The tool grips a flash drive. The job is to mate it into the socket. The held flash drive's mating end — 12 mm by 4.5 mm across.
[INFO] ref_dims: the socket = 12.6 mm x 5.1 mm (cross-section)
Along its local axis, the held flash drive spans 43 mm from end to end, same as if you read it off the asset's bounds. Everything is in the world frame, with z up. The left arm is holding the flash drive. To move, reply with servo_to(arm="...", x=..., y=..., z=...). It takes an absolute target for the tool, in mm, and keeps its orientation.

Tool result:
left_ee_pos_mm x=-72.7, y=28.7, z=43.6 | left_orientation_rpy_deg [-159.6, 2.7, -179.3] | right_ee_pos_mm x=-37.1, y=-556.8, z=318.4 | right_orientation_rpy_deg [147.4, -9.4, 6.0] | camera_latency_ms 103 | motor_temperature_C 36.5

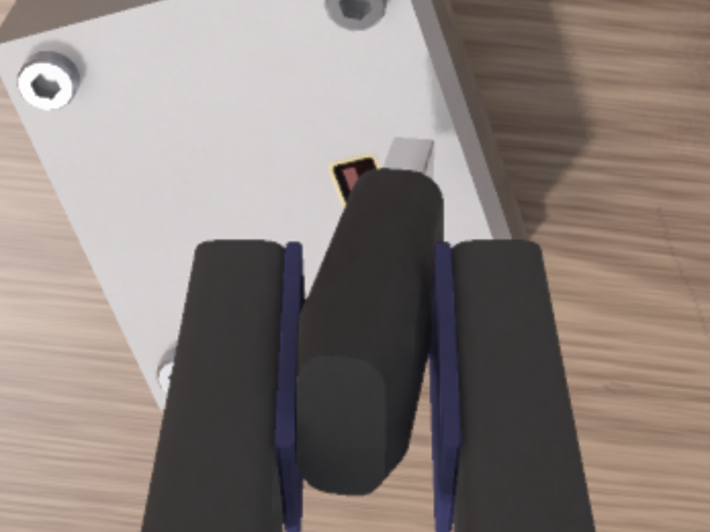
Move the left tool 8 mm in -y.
servo_to(arm="left", x=-72.7, y=20.7, z=43.6)
